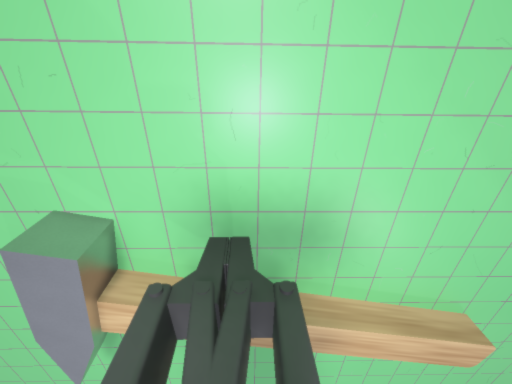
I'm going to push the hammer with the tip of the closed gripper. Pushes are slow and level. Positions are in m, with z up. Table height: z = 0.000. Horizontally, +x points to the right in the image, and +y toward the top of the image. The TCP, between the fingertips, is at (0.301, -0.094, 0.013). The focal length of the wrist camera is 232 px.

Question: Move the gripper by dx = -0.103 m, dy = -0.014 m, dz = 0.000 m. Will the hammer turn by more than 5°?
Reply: Yes.
